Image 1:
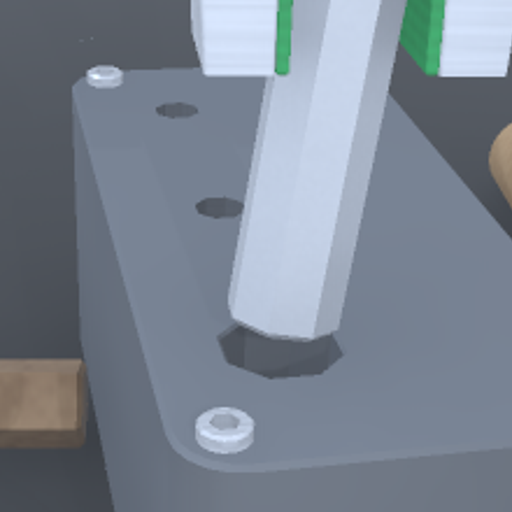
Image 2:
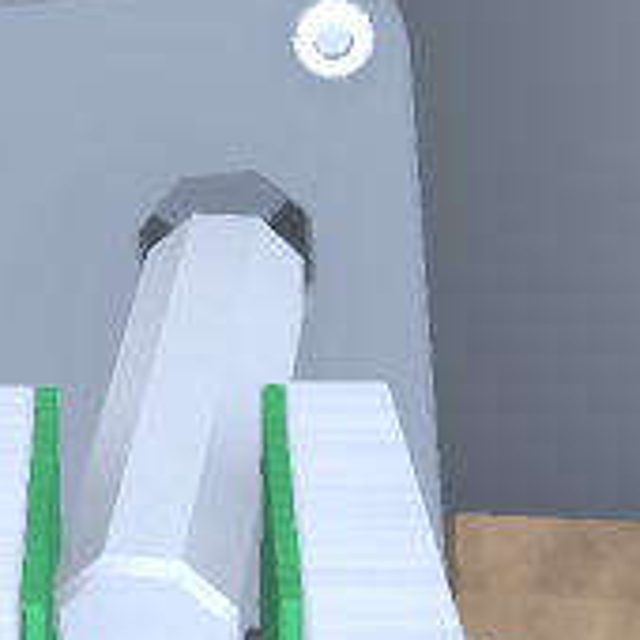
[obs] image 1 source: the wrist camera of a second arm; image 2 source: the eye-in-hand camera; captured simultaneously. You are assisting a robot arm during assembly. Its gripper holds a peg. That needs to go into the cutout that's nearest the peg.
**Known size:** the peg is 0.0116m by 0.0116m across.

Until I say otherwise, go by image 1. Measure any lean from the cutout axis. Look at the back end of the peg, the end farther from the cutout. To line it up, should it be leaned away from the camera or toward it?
Toward it

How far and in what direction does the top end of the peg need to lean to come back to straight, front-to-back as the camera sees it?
9° toward the camera

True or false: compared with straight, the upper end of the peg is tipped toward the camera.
False

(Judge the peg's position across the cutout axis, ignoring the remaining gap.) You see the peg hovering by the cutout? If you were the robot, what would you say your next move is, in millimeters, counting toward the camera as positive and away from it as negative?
+0.7 mm

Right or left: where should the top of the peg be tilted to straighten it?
left

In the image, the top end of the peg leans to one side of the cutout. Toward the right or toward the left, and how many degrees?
Toward the right, 7°
